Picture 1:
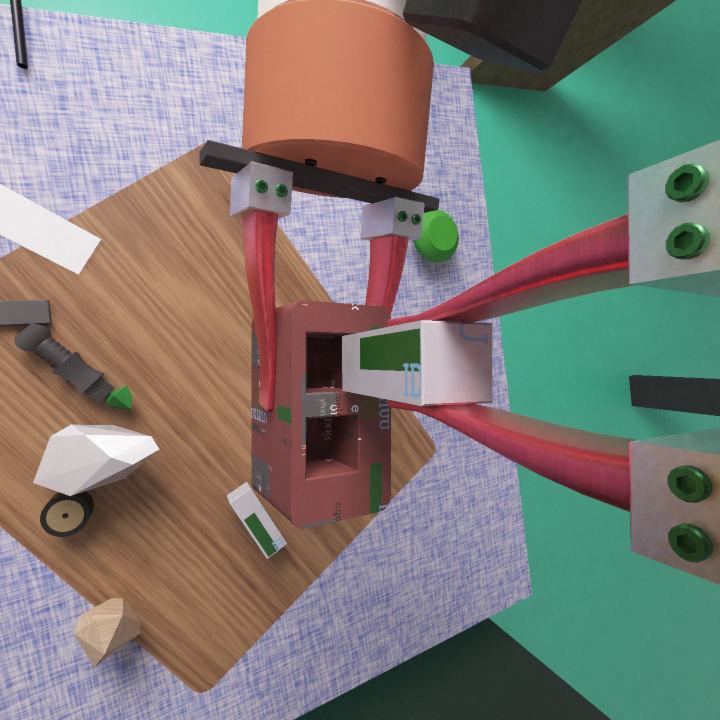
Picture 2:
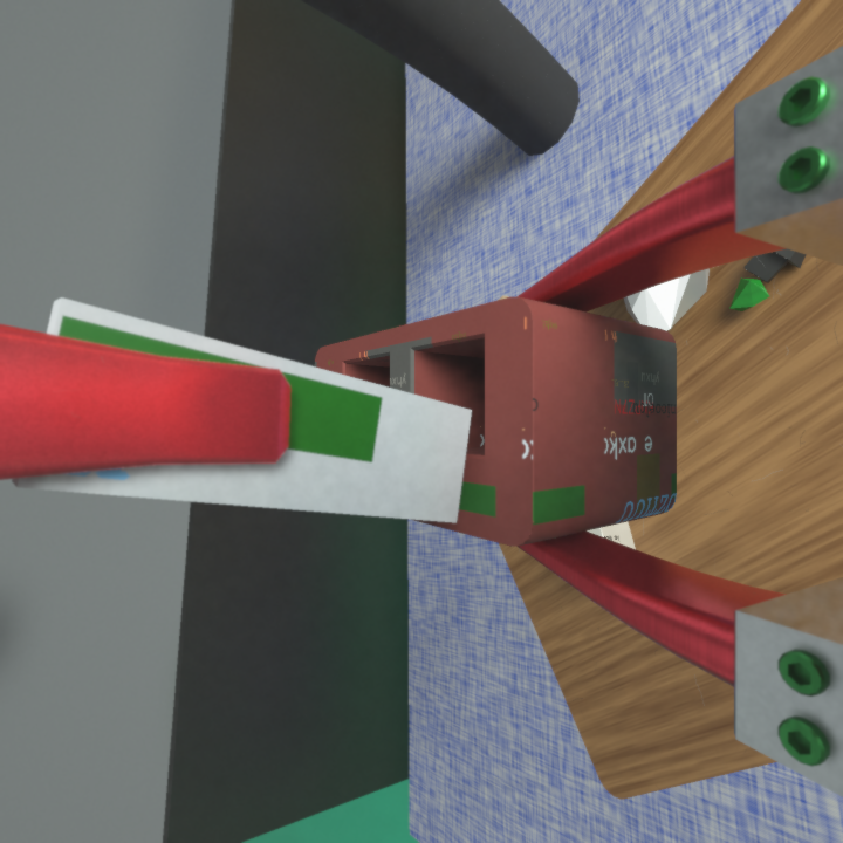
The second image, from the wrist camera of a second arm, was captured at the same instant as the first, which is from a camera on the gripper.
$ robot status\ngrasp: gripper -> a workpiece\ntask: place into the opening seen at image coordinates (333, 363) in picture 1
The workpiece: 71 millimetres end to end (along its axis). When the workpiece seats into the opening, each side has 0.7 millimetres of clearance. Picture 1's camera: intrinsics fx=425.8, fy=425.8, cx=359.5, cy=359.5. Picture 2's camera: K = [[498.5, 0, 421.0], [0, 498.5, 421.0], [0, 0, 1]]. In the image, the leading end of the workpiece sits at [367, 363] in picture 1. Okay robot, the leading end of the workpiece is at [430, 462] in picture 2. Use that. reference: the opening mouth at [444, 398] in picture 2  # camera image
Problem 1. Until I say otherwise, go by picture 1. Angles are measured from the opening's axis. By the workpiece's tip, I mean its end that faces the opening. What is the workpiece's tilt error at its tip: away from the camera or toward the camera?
The tip is off by 10° away from the camera.
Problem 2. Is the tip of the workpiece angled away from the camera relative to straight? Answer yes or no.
yes
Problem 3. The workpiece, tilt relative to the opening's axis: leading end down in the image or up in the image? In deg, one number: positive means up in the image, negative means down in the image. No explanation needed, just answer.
0
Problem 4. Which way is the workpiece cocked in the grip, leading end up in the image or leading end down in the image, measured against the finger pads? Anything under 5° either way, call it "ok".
ok
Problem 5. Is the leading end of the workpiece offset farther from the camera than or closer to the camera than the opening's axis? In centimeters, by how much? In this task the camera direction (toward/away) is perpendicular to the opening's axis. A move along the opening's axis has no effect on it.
Farther, 1.44 cm
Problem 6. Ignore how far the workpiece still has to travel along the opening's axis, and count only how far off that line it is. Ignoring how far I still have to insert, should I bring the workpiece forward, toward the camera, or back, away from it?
I should bring it forward.
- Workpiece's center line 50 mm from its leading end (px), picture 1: [422, 363]
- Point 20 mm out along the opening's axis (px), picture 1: [357, 363]
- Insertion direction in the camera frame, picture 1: [-0.51, 0.00, 0.86]
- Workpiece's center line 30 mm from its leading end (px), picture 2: [308, 441]
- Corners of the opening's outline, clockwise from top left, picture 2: [412, 350], [482, 336], [482, 455], [412, 450]
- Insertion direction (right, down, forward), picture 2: [0.80, 0.00, 0.61]
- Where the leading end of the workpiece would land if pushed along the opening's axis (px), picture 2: [443, 461]
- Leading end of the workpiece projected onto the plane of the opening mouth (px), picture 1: [362, 363]
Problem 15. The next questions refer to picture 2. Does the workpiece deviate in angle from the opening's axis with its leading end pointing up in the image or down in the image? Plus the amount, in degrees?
Down, 10°
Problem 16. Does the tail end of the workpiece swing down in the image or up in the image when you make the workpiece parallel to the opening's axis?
Down
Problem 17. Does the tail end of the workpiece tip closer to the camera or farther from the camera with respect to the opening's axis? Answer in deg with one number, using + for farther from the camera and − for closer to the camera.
-1
